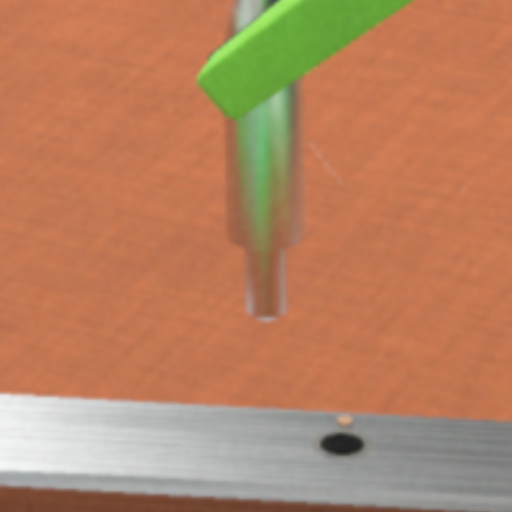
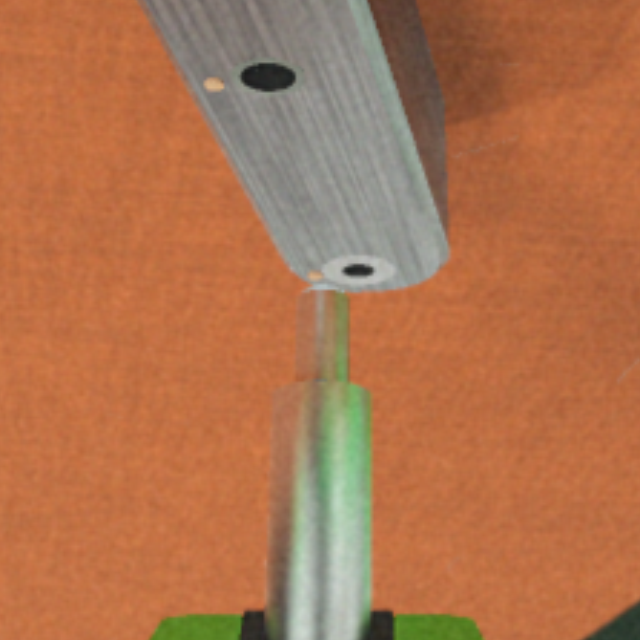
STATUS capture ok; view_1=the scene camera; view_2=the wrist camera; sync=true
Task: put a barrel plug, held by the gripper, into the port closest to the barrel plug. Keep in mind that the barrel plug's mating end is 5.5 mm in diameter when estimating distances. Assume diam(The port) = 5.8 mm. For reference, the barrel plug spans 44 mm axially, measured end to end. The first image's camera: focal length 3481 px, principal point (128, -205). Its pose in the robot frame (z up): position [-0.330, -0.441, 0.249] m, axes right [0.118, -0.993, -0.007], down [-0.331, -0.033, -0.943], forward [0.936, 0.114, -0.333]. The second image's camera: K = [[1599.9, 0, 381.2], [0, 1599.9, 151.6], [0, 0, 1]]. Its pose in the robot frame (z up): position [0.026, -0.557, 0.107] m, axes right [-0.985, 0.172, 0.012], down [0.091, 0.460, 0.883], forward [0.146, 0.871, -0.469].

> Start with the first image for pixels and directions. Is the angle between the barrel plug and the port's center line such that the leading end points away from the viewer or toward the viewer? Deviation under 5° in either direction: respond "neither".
neither

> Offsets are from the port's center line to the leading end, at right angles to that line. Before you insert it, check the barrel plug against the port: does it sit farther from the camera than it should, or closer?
Closer

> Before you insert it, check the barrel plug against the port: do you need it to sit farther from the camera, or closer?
Farther

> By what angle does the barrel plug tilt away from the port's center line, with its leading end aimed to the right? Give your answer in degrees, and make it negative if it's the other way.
1

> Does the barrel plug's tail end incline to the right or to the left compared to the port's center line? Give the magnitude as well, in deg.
left, 1°
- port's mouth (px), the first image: (342, 444)
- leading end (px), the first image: (266, 313)
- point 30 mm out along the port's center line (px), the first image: (345, 232)
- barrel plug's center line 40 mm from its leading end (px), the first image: (263, 15)
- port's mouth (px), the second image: (268, 77)
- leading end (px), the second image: (323, 291)
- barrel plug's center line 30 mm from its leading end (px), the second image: (318, 593)
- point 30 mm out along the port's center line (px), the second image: (261, 353)
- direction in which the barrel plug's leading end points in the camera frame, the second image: [0.00, -0.89, 0.45]
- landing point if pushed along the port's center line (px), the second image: (324, 117)
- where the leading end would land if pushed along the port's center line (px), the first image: (265, 456)
